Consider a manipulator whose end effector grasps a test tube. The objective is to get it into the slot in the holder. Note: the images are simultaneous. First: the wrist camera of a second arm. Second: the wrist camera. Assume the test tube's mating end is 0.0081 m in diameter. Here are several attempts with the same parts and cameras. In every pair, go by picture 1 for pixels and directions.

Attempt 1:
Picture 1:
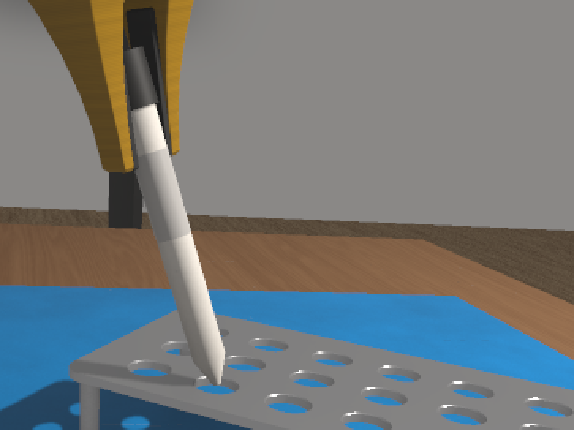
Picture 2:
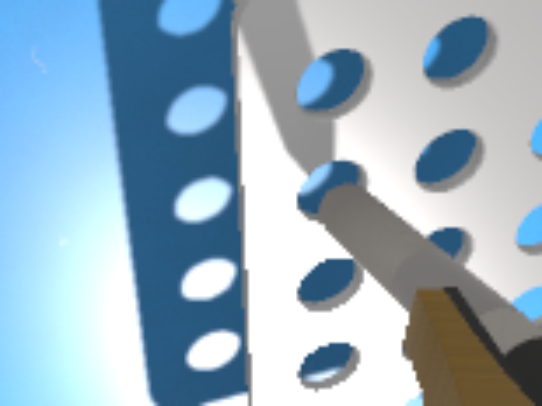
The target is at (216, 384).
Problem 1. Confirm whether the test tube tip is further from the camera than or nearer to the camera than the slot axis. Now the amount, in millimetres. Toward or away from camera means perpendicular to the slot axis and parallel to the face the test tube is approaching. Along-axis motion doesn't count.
nearer, 0.6 mm
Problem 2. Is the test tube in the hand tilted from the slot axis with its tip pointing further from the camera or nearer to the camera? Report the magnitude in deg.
nearer, 1°
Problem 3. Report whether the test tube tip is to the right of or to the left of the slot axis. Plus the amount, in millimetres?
right, 0.2 mm
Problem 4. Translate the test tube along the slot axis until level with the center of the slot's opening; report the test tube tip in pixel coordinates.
(216, 385)

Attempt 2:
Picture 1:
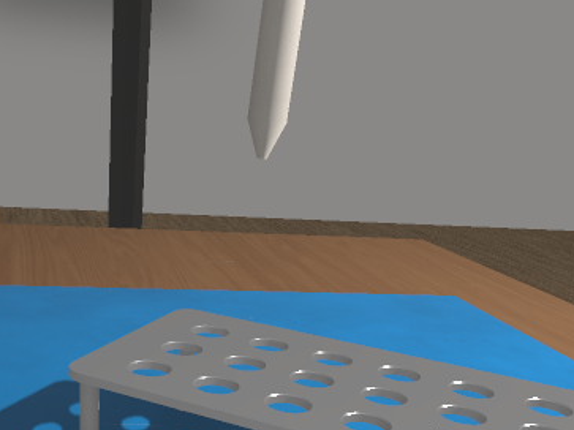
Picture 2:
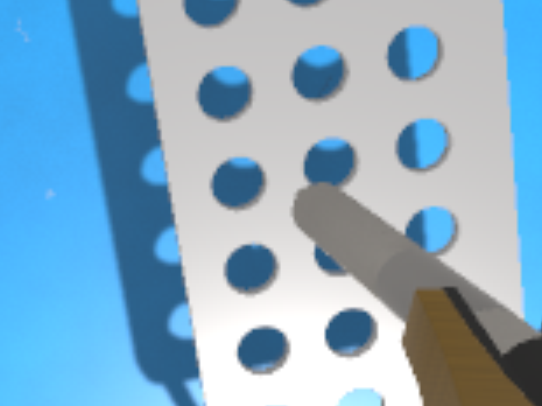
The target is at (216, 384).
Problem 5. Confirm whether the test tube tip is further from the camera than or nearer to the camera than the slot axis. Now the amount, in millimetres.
nearer, 3.3 mm
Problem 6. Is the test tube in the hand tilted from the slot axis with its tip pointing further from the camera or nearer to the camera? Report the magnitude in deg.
nearer, 2°
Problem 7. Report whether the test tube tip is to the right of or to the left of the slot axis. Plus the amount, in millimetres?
right, 4.8 mm
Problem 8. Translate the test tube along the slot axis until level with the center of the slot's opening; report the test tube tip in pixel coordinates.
(234, 391)

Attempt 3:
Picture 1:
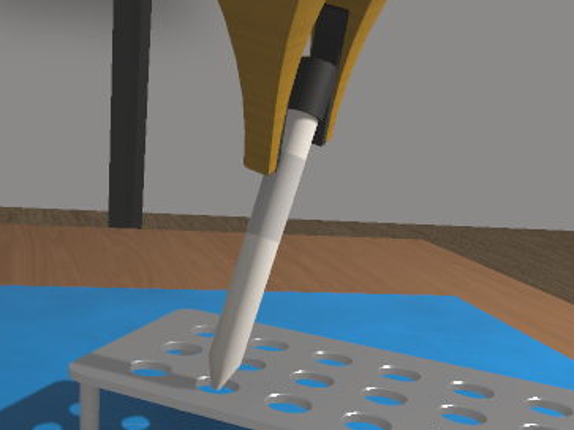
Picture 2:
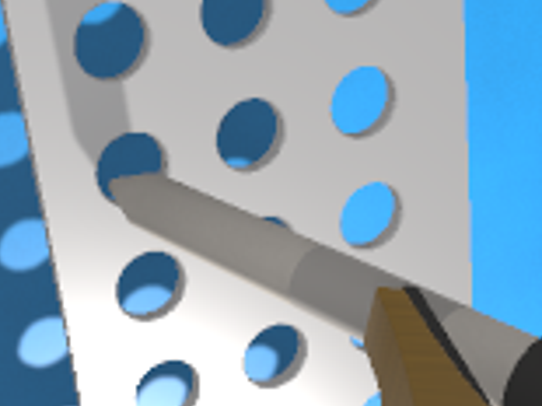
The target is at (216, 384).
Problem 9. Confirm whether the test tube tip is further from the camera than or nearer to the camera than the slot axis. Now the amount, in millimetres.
nearer, 3.5 mm
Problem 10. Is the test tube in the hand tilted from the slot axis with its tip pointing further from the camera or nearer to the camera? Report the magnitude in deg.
nearer, 13°
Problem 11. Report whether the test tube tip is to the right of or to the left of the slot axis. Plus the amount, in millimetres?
left, 0.1 mm
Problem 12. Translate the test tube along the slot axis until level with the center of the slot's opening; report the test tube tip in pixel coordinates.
(215, 390)

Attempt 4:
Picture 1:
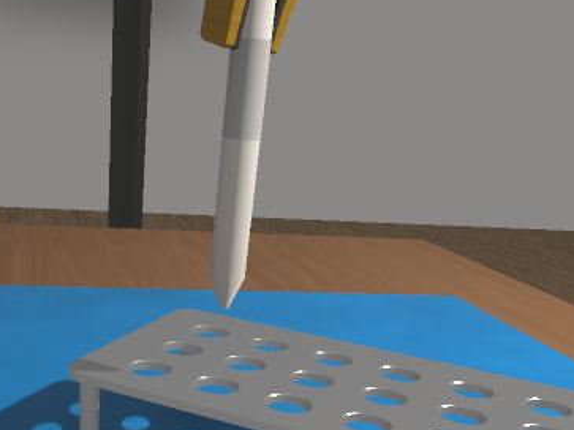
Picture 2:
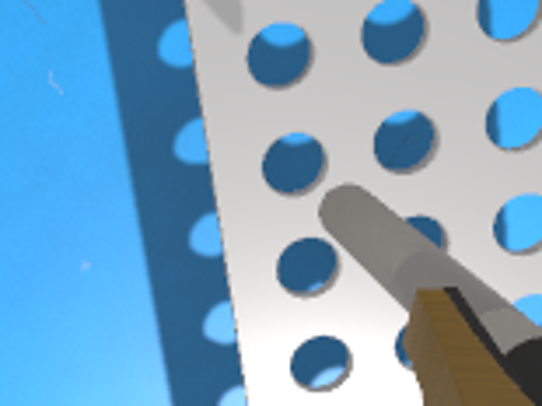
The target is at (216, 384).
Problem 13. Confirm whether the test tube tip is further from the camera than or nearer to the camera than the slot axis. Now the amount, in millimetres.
0.0 mm
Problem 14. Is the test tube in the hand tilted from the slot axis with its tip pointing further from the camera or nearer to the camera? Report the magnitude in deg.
0°
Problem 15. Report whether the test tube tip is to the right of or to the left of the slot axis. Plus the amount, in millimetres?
0.0 mm
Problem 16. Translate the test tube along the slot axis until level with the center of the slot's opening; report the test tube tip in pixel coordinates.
(216, 384)

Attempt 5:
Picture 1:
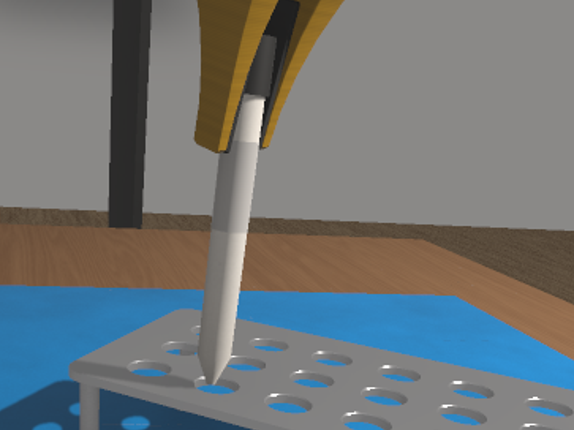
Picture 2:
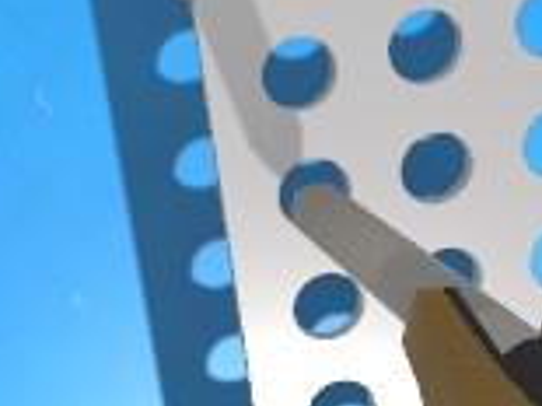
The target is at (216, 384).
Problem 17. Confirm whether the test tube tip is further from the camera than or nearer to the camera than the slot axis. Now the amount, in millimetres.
nearer, 2.1 mm
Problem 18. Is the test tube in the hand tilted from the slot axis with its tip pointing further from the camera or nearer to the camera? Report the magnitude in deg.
nearer, 2°
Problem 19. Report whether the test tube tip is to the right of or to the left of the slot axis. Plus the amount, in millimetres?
left, 1.4 mm
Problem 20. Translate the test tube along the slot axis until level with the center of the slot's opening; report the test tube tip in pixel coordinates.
(210, 387)

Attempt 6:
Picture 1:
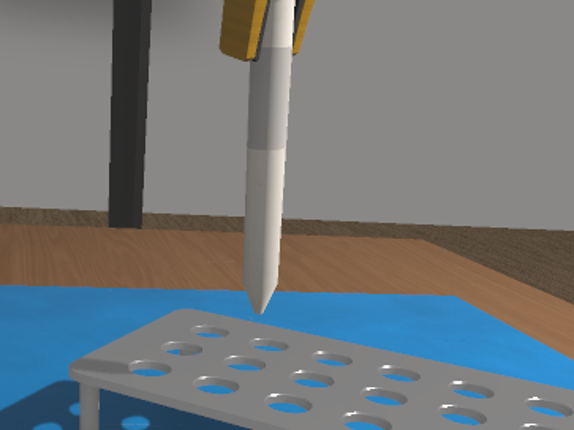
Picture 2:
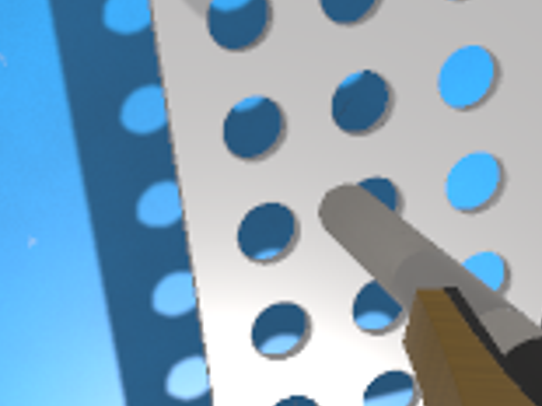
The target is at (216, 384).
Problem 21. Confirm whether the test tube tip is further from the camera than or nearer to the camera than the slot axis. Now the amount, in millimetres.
further, 1.2 mm
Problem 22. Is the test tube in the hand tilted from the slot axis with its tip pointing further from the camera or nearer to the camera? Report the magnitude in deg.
further, 5°
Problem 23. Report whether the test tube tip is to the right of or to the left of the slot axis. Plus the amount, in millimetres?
right, 8.2 mm
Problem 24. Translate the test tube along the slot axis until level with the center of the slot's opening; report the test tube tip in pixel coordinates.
(249, 386)
